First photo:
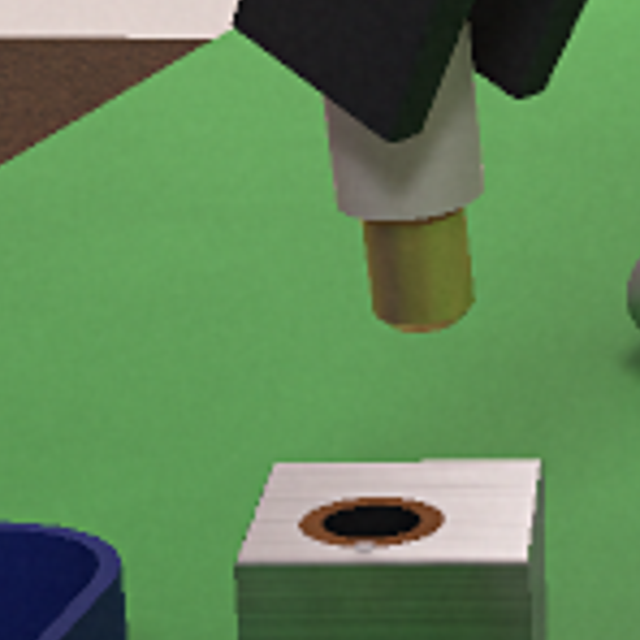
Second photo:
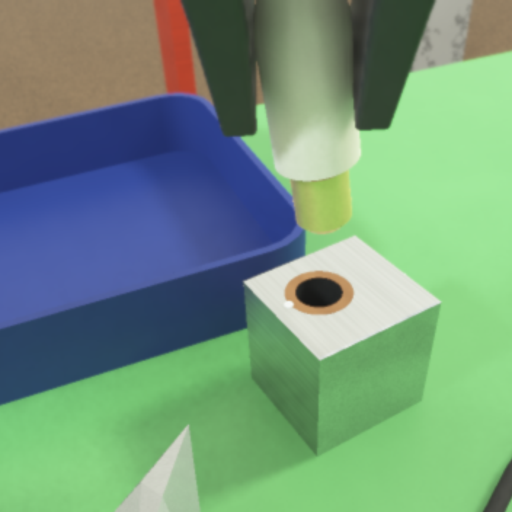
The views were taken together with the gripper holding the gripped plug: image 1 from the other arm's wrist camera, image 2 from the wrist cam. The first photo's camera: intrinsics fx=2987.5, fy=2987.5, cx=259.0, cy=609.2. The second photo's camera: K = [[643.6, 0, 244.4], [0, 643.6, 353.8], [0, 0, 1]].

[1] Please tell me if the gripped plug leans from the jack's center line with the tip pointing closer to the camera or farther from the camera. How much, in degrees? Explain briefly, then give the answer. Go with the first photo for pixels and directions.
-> If it were straight, the gripped plug would be seen about 74° from end-on
It's seen about 68° from end-on
Its back end leans 74 - 68 = 6° closer to the camera, so its tip points farther from the camera
Answer: farther, 6°

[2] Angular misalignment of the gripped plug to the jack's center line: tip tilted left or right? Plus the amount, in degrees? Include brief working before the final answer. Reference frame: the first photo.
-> Tip at (425, 319)
10 mm back along its center line: (414, 230)
If it were straight, that would be at (422, 227)
The difference has a component of 7.4 px left
At about 9.57 px/mm, that's 7.4 / 9.57 = 0.8 mm
Its back end leans asin(0.8 / 10) = 5° that way, so its tip points right
Answer: right, 5°

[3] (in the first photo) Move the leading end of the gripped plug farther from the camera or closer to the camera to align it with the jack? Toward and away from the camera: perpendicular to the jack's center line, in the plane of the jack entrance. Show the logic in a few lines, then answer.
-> The first photo: tip at (425, 319), jack at (371, 521)
The second photo: tip at (324, 222), jack at (318, 292)
Let g be the gap along the axis, d the offset away from the first photo's camera, and s the offset to the right in the first photo
s ≈ 6.7 mm
In the first photo it looks 21.2 mm out along the axis: 0.94 g + 0.34 d = 21.2
In the second photo it looks 0.8 mm across the axis (right is positive): 0.75 d + 0.66 s = 0.8
Solving: g = 24.3 mm, d = -4.8 mm
Answer: farther

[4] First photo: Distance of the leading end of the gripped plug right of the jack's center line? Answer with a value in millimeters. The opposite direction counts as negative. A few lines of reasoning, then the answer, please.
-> Tip at (425, 319), jack at (371, 521)
Gap along the axis ≈ 24.3 mm
Pushed straight in, it lands at (433, 534)
Its miss has a component of 60.8 px right
Scale that way ≈ 9.11 px/mm
Offset = 60.8 / 9.11 = 6.7 mm
Answer: 6.7
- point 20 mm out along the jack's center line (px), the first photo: (364, 348)
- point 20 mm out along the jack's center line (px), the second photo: (320, 218)
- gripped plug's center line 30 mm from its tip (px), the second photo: (306, 69)
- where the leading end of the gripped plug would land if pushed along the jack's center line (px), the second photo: (322, 315)

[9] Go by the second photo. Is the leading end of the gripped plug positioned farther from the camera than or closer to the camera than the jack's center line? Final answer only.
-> closer
